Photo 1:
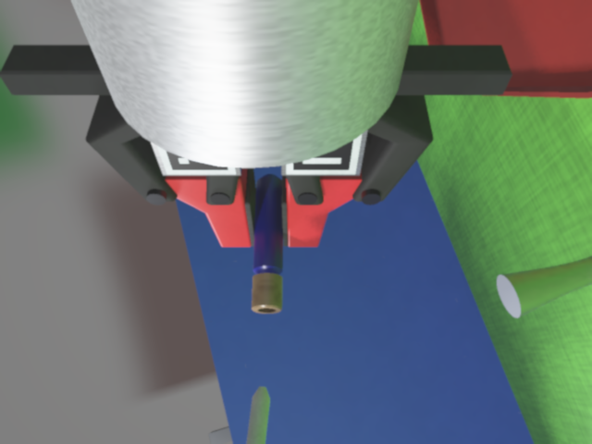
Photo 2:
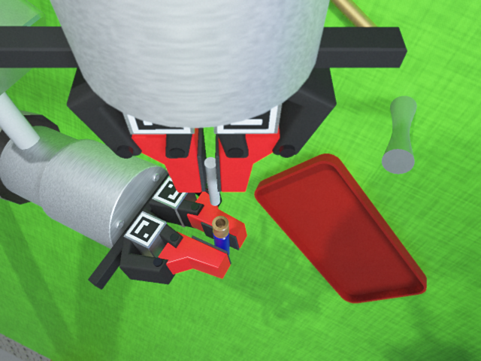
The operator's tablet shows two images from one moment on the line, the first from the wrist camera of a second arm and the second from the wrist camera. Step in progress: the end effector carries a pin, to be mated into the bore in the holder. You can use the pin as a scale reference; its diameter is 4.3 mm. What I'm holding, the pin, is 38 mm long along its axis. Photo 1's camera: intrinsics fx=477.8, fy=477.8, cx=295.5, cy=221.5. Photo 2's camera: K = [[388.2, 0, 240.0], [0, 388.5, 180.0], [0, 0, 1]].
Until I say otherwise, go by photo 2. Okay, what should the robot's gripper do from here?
Swing the pin's back end 7 deg to the far side, pivoting on its leading end. Move the pin 1.6 mm right and 0.6 mm to the near side. Then guide it straight in.
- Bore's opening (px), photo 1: [266, 310]
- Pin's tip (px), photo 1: [262, 386]
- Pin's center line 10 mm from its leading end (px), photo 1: [257, 431]
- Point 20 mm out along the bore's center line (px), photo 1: [264, 391]
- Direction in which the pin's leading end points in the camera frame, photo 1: [0.10, -0.93, 0.36]
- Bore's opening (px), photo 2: [220, 223]
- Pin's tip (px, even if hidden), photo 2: [215, 203]
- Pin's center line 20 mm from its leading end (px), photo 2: [213, 184]
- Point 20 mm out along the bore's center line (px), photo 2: [219, 202]
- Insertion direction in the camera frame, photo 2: [-0.01, 0.52, 0.85]
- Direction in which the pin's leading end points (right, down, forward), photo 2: [-0.02, 0.42, 0.91]
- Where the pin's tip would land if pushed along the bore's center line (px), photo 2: [216, 222]
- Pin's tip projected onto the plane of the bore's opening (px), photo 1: [264, 308]
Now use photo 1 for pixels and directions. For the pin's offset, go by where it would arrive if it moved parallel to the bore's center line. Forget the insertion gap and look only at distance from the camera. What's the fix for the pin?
Move it away from the camera.
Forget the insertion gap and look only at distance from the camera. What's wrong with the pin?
Too close to the camera.
